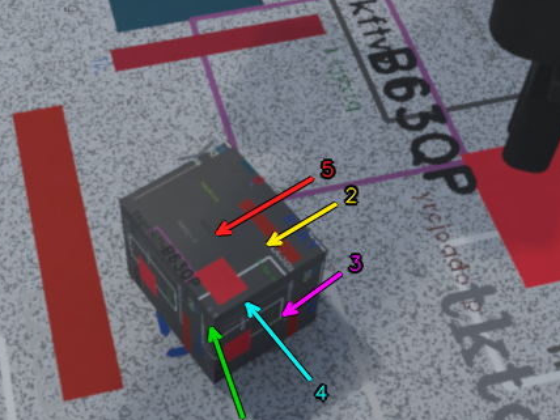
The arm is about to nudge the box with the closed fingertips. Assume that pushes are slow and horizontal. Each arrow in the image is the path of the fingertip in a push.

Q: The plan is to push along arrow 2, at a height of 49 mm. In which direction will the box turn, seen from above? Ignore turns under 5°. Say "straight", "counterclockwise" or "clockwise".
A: clockwise
